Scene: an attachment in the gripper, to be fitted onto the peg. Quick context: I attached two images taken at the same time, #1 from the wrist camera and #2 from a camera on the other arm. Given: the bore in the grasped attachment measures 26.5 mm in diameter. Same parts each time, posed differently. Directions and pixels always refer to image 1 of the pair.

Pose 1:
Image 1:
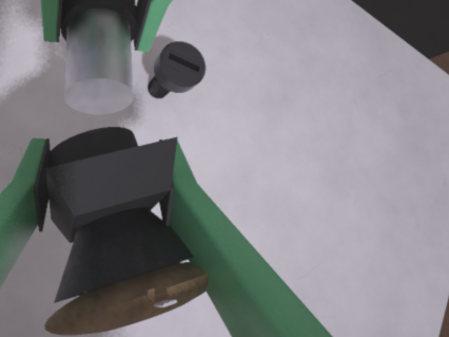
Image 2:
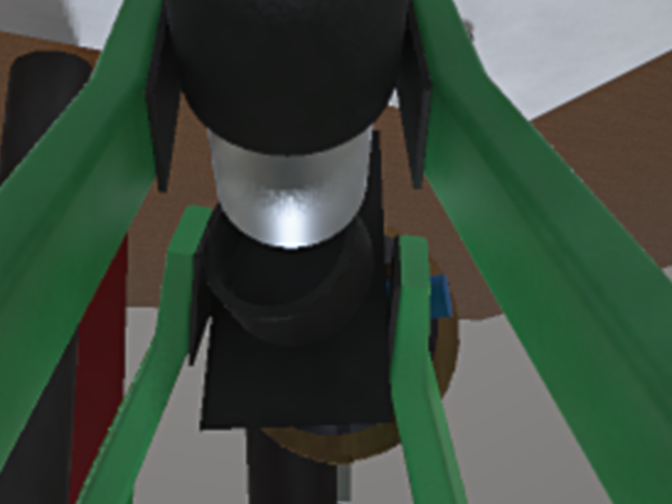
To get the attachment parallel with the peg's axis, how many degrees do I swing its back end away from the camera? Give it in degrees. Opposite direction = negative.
-1

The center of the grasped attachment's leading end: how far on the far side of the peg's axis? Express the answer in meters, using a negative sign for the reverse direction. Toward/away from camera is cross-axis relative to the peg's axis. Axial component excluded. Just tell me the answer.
-0.0012

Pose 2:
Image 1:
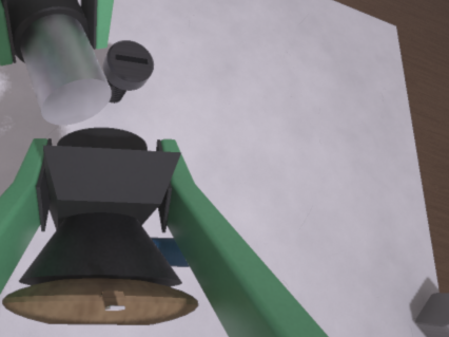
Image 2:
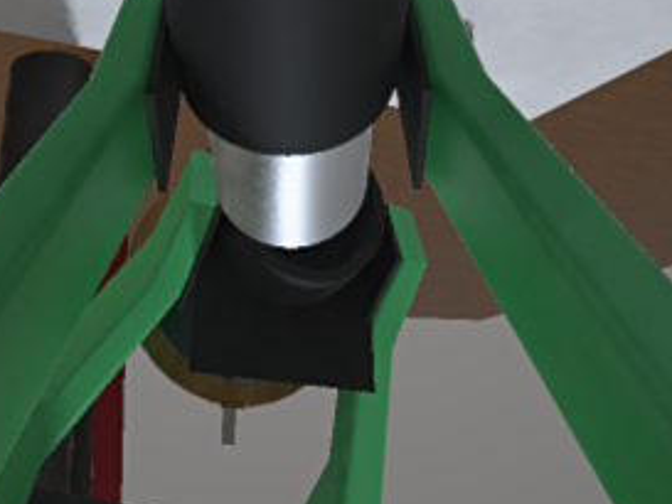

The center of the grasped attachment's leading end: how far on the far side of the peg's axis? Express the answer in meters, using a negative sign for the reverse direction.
0.0054

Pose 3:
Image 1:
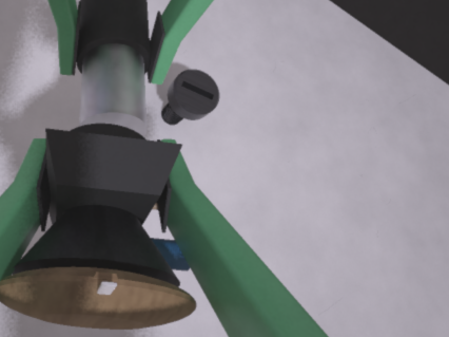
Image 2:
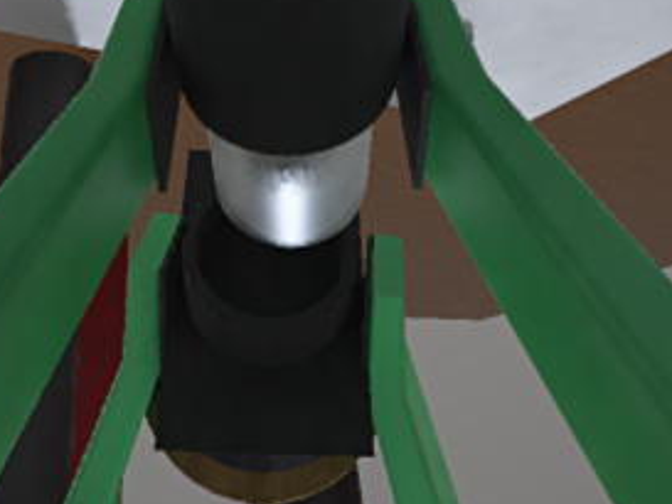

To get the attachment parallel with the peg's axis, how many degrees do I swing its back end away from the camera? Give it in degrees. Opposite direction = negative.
5

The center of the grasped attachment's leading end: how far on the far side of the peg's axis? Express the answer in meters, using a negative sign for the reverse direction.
-0.0073

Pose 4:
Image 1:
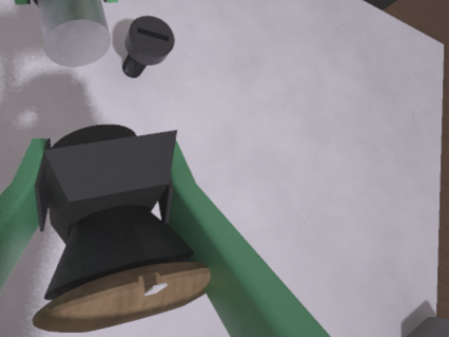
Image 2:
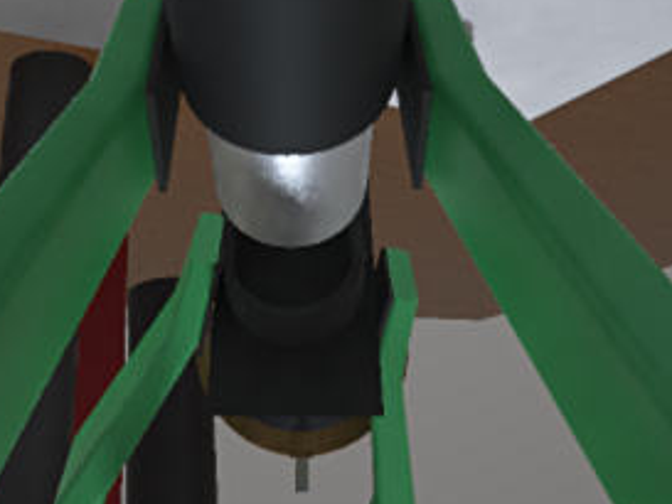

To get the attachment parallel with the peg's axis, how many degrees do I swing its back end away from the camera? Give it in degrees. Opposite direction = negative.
2

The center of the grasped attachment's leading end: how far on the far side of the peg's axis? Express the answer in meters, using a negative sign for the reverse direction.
0.0063

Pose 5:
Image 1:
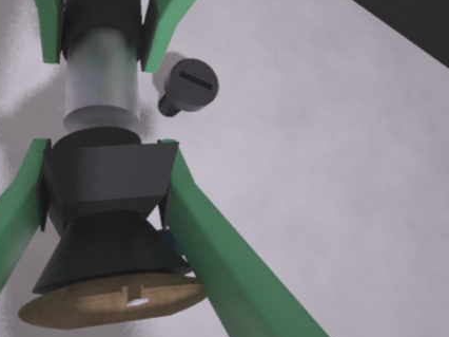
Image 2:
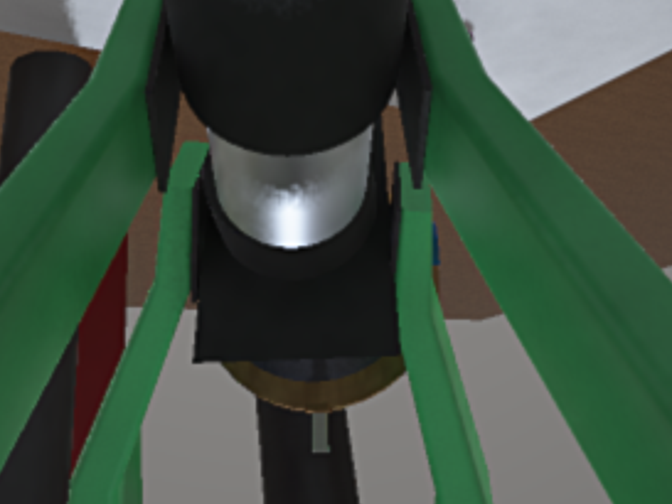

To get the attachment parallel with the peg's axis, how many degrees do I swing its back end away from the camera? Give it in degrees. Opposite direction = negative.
1

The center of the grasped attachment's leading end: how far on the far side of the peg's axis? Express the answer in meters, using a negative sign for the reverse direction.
0.0055

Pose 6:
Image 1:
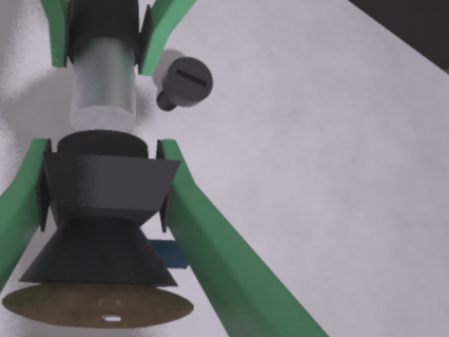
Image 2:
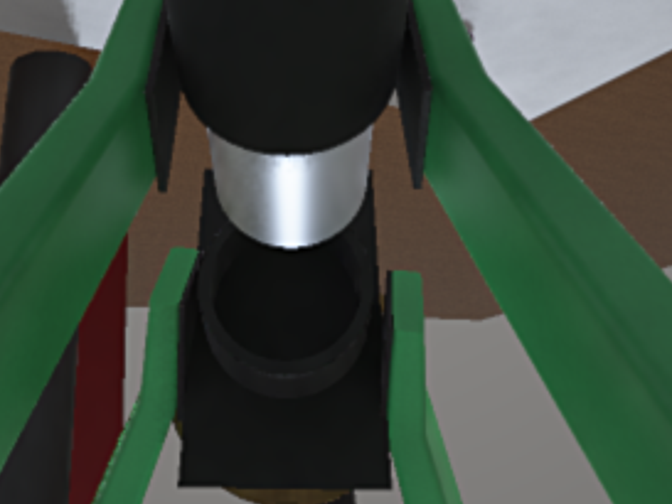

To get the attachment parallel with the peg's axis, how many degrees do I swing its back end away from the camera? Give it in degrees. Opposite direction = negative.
-2

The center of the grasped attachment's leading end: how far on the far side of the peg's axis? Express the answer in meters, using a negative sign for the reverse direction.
-0.0116
